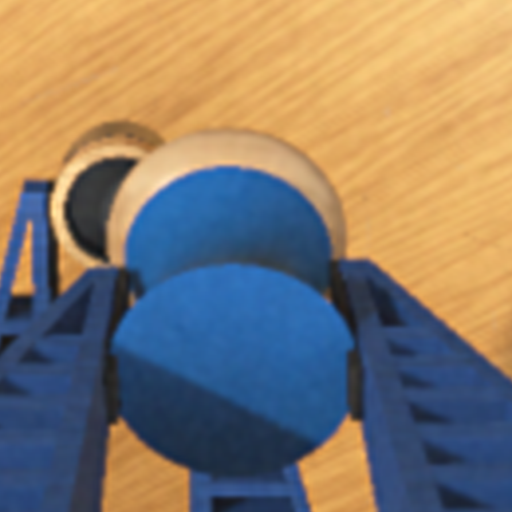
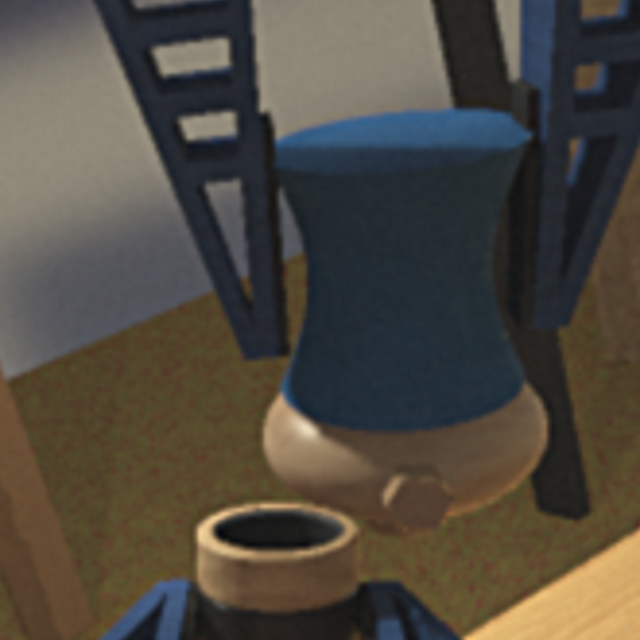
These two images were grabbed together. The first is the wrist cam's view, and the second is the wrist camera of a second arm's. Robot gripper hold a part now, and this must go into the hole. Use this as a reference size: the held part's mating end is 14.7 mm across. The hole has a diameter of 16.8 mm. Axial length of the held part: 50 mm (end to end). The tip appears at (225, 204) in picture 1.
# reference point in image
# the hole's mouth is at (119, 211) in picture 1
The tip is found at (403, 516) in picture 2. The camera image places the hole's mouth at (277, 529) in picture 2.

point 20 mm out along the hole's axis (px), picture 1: (118, 245)
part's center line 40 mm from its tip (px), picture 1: (230, 332)
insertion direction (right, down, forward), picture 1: [0.03, -0.22, 0.98]
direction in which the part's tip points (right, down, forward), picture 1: [0.09, -0.39, 0.92]
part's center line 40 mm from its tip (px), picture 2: (396, 225)
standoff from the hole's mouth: 1.2 mm
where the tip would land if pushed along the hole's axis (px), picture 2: (402, 524)
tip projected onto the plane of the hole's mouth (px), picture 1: (224, 202)

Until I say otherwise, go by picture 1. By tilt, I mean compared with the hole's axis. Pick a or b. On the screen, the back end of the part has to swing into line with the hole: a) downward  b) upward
b

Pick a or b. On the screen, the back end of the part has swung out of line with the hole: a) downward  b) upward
a

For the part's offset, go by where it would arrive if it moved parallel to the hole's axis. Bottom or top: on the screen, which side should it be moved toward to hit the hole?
bottom

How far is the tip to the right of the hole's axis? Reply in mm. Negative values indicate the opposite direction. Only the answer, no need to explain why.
+16.9

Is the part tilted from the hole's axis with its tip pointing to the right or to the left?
right

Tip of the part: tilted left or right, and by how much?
Right by 3°
